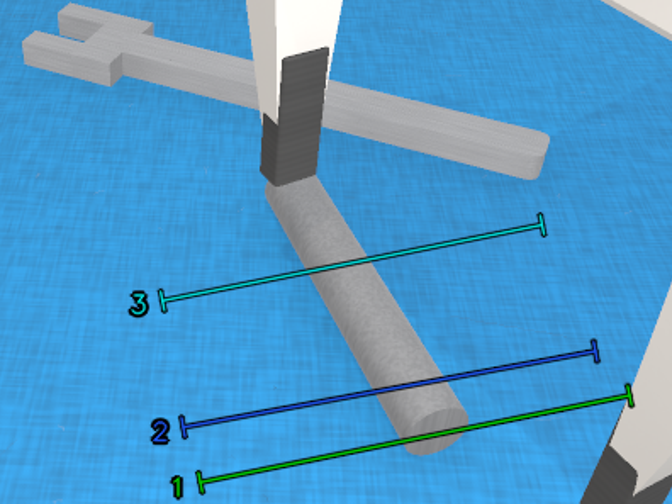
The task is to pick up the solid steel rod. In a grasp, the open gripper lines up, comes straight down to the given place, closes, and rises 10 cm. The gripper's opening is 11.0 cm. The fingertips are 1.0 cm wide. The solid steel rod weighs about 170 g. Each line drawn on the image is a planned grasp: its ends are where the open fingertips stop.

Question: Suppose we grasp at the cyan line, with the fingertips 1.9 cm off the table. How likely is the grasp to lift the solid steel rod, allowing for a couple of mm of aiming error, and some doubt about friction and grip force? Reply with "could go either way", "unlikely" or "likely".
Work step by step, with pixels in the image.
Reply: Open fingertips: (162, 300) and (542, 224)
Way in: clear.
Between the pads: nothing. They close 0.3 cm short of it.
Answer: unlikely
